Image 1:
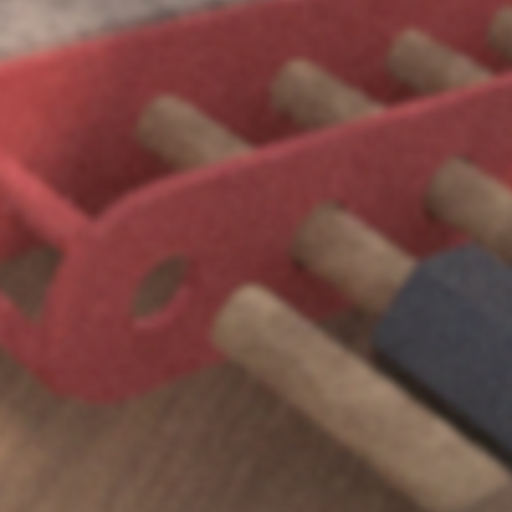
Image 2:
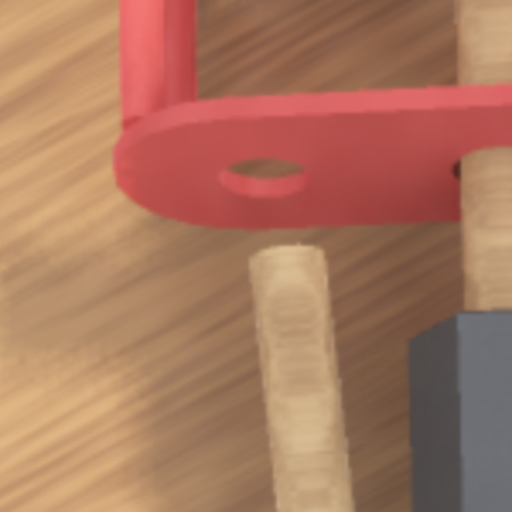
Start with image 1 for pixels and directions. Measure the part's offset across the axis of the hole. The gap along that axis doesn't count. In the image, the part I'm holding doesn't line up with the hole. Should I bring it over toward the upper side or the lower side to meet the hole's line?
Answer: lower

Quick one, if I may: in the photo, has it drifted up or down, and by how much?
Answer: Up, 3 mm

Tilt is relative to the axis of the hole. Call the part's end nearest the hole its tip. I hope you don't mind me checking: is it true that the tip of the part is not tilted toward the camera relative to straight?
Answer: No

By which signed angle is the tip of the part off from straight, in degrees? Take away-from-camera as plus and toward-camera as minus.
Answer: -6°

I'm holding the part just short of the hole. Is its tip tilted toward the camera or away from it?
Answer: Toward the camera.
